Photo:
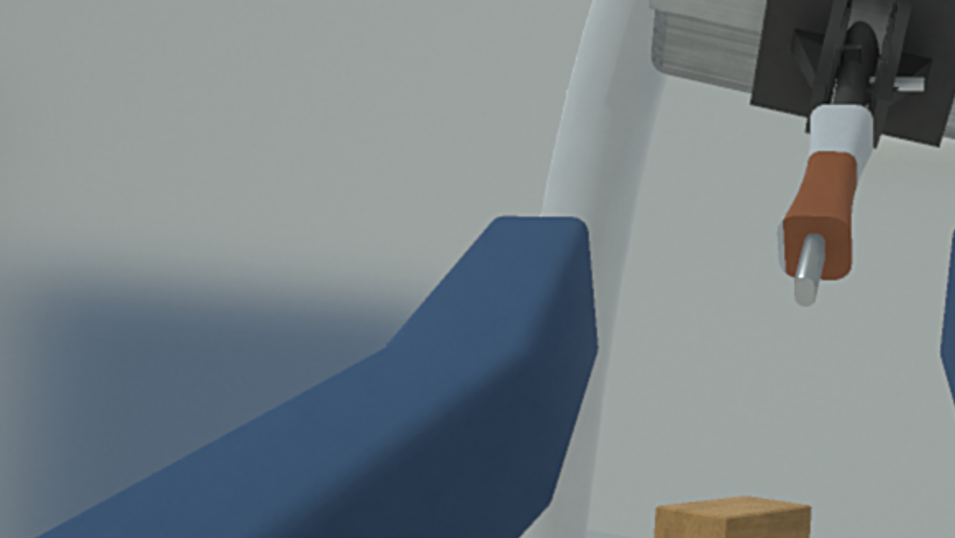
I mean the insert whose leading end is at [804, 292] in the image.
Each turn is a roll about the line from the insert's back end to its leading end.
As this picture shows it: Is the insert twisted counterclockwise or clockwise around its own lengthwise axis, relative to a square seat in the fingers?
counterclockwise
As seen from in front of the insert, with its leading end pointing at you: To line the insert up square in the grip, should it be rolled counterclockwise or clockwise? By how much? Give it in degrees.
12° clockwise
